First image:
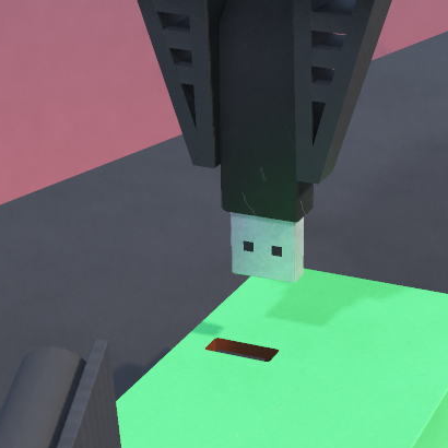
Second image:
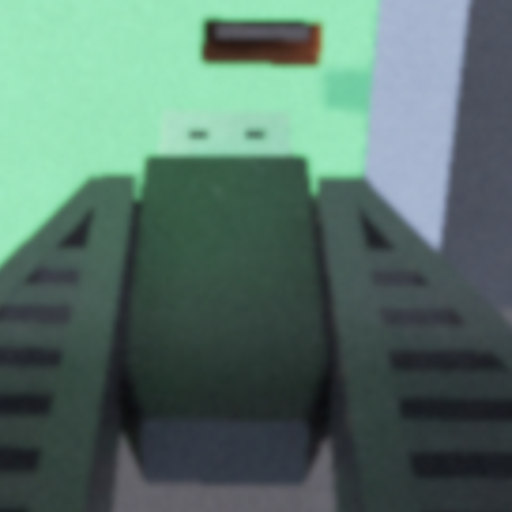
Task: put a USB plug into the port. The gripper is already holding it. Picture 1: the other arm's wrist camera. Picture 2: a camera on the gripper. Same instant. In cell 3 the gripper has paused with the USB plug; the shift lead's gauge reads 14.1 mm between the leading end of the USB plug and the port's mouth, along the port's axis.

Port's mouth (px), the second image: (261, 42)
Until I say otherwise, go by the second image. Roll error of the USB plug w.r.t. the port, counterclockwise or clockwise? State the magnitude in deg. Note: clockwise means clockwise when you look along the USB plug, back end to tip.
Counterclockwise, 1°
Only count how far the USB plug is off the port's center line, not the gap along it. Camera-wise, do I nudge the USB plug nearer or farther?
nearer
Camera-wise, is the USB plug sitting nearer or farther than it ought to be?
farther
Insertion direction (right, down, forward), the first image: [-0.05, 0.87, 0.49]
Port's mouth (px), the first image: (242, 349)
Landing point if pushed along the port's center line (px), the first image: (267, 344)
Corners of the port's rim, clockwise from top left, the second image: (200, 17), (324, 20), (321, 68), (200, 65)
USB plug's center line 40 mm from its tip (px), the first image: (266, 48)
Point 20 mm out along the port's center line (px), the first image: (240, 247)
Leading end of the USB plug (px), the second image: (226, 130)
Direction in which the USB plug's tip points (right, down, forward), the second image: [0.03, -0.49, 0.87]
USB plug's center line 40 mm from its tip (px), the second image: (225, 367)
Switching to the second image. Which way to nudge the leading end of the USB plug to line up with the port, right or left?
Right
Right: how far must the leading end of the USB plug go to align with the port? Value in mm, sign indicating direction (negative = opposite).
3.7
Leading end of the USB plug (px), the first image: (267, 274)
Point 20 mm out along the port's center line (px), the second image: (266, 123)
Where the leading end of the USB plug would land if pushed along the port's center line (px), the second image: (227, 74)
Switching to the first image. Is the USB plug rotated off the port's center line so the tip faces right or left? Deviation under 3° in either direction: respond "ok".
ok
